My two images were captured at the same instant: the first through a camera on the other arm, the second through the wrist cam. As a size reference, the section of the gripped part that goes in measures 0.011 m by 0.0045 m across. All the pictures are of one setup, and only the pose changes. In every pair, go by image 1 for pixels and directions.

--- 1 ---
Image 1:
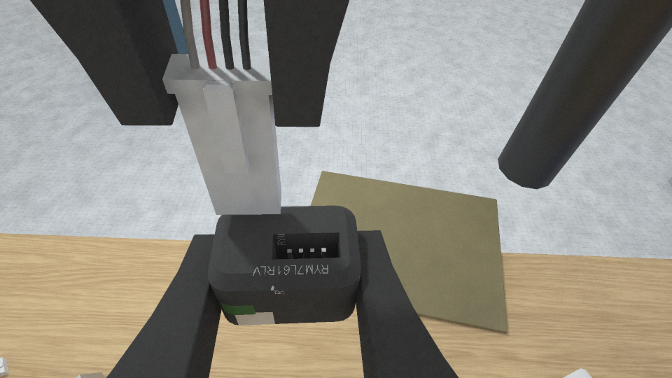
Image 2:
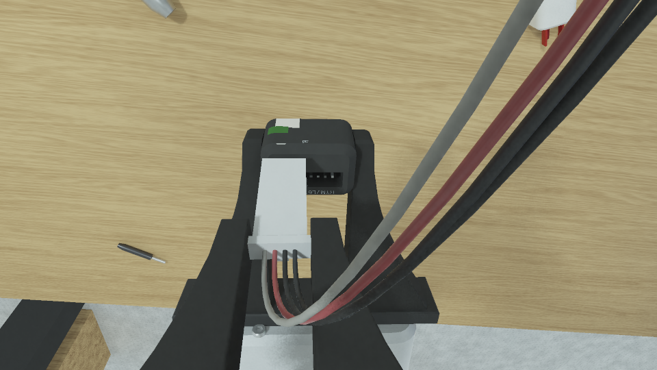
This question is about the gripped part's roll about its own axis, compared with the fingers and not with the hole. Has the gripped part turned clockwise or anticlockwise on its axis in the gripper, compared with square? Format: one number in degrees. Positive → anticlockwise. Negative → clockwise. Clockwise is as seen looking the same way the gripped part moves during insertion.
0
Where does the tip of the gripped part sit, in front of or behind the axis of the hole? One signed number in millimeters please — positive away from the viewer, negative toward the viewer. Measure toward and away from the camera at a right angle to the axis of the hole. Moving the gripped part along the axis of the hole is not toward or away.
8

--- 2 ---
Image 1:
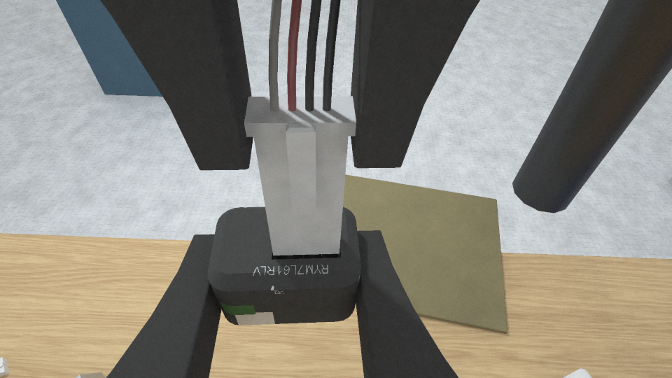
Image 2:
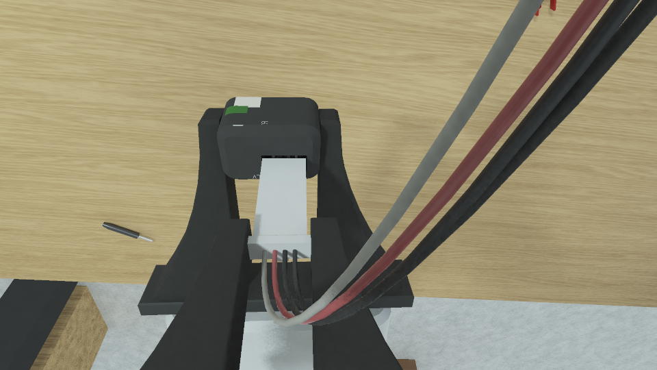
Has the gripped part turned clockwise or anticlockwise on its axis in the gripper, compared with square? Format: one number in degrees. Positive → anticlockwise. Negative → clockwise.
0
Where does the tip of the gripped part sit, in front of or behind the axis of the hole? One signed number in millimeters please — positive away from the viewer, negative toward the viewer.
0

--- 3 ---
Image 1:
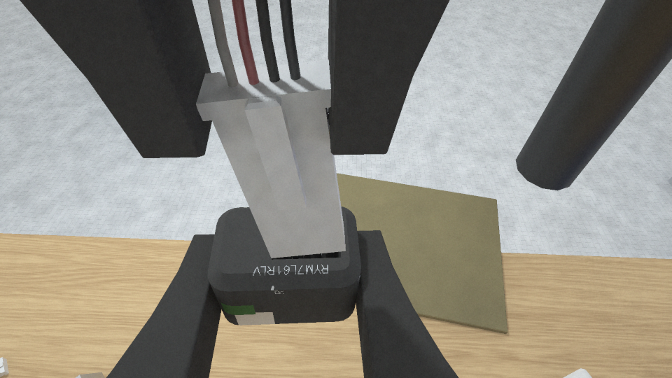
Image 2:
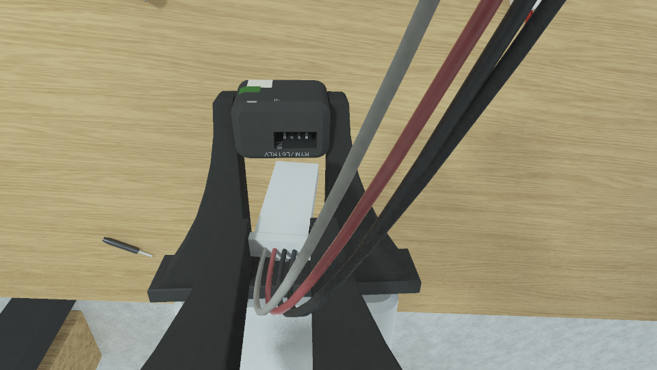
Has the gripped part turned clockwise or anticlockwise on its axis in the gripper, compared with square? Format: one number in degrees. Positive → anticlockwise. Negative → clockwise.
0
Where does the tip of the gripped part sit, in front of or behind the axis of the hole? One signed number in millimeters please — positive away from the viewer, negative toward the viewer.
-4

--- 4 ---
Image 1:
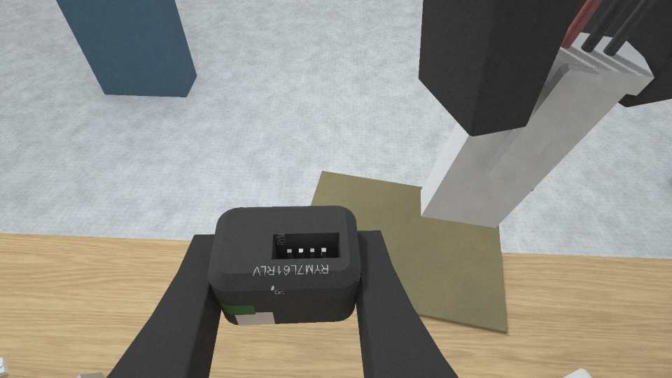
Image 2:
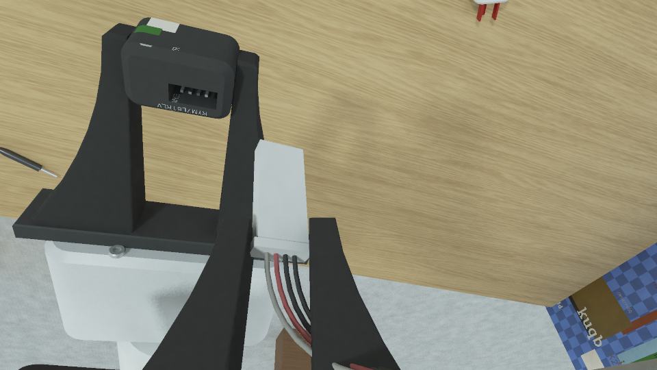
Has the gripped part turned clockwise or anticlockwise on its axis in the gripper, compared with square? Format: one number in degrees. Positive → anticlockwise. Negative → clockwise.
-23
